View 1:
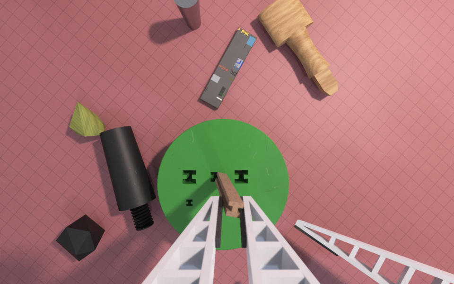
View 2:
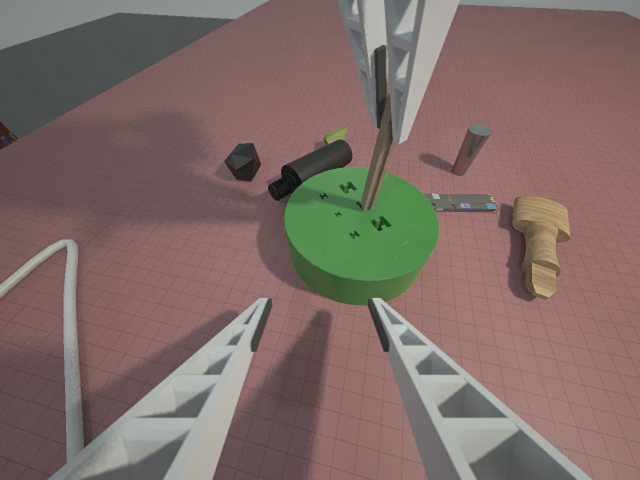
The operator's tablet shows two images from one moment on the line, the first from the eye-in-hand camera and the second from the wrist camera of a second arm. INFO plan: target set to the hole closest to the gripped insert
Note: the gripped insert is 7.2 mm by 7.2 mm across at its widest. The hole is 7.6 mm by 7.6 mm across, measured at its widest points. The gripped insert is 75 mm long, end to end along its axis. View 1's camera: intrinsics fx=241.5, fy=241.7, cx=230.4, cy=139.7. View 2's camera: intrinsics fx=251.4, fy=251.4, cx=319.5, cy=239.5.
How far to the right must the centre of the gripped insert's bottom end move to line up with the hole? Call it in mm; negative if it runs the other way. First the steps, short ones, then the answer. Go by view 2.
Leading end at (367, 205), hole at (363, 204)
Gap along the axis ≈ 2.3 mm
Pushed straight in, it lands at (366, 207)
Its miss has a component of 4.1 px to the right
Scale that way ≈ 1.44 px/mm
Offset = 4.1 / 1.44 = 2.8 mm
Final answer: -2.8
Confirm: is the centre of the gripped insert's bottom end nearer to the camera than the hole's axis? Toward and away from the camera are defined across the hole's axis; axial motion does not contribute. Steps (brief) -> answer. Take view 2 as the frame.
Leading end at (367, 205), hole at (363, 204)
Gap along the axis ≈ 2.3 mm
Pushed straight in, it lands at (366, 207)
Its miss has a component of 3.2 px nearer to the camera
Scale that way ≈ 0.99 px/mm
Offset = 3.2 / 0.99 = 3.2 mm
Final answer: yes
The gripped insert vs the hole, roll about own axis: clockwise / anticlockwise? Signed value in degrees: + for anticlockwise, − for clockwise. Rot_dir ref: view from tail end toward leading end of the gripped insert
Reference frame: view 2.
-15
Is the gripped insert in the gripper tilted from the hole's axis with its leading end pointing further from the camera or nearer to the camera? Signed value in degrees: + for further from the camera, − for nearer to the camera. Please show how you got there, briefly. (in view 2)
If it were straight, the gripped insert would be seen about 47° from end-on
It's seen about 41° from end-on
Its tail end leans 47 - 41 = 6° nearer to the camera, so its leading end points further from the camera
Final answer: 6
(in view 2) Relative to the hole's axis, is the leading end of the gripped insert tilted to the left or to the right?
left
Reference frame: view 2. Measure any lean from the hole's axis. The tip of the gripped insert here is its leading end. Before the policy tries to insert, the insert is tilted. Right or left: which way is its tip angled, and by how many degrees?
Left, 3 degrees
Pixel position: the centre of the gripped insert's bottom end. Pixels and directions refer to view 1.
(220, 177)
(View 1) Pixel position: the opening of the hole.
(215, 176)
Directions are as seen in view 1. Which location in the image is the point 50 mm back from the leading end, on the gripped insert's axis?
(228, 195)
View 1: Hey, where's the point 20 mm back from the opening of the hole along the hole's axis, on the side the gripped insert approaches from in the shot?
(214, 181)
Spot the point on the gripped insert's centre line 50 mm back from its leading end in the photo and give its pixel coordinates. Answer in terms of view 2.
(385, 144)
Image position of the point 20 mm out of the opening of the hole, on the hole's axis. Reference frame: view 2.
(367, 181)
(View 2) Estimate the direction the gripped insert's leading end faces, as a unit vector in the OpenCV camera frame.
[-0.03, 0.52, 0.85]
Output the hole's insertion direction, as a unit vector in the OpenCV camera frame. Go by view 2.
[0.00, 0.62, 0.79]
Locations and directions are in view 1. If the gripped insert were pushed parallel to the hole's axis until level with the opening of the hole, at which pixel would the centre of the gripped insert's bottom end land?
(220, 176)
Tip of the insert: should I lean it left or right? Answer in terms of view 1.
Right.
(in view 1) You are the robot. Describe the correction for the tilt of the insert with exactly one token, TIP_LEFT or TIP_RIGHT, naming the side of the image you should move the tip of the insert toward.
TIP_RIGHT
